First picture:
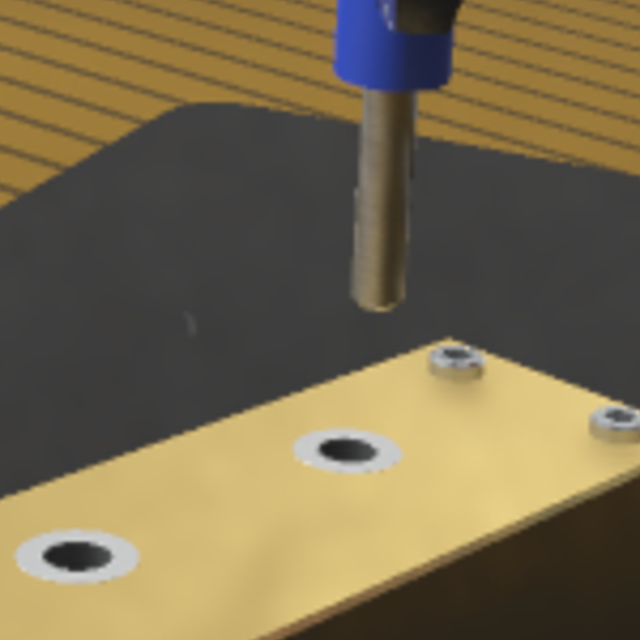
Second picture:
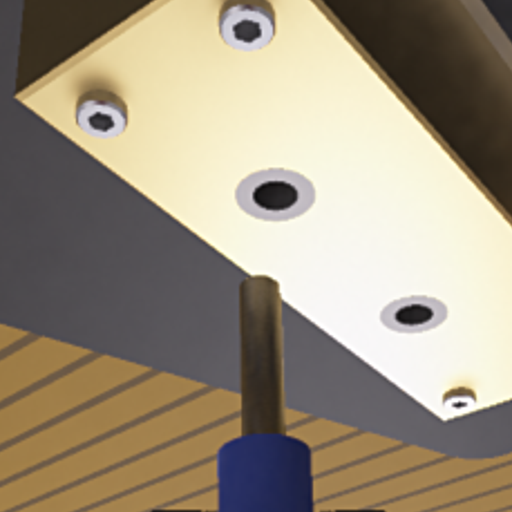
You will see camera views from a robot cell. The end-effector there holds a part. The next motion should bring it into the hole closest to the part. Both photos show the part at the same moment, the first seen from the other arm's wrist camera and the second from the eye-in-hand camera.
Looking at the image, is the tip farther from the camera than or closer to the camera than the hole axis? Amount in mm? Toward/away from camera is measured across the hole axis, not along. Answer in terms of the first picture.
2 mm farther
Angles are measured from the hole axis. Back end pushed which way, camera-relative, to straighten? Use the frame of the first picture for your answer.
Away from the camera.
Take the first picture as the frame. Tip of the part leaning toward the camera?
No
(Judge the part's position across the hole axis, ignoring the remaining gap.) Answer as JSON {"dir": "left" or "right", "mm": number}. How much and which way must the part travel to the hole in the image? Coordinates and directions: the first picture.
{"dir": "left", "mm": 1}
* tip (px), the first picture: (377, 303)
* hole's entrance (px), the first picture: (347, 451)
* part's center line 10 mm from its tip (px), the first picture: (385, 178)
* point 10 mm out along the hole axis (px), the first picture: (356, 328)
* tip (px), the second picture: (259, 282)
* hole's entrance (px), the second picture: (275, 195)
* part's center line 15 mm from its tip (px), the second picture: (263, 424)
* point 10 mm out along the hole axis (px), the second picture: (275, 280)
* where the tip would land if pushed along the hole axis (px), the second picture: (260, 183)
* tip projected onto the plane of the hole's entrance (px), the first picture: (367, 442)
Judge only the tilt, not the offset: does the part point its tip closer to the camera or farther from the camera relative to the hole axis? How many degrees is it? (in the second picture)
0.5° closer
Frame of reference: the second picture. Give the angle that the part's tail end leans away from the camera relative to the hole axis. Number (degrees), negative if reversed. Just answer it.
0.5
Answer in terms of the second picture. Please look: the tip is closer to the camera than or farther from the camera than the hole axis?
closer
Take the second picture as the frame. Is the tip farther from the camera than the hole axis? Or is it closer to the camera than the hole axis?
closer
